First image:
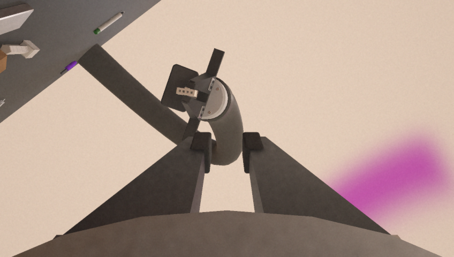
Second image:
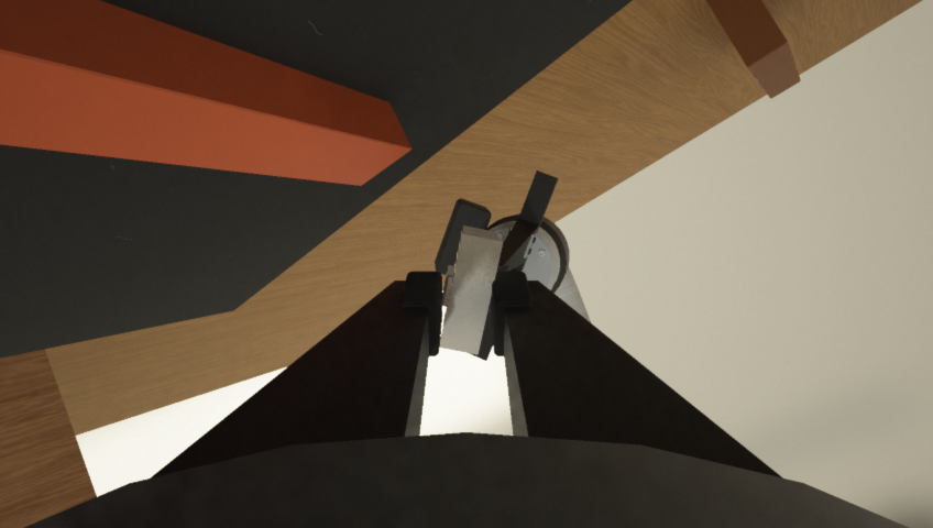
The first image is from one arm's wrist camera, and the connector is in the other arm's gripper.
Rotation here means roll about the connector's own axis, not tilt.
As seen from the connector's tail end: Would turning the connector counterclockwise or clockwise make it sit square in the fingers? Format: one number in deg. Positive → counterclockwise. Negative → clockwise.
12
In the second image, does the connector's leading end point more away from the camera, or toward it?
Away
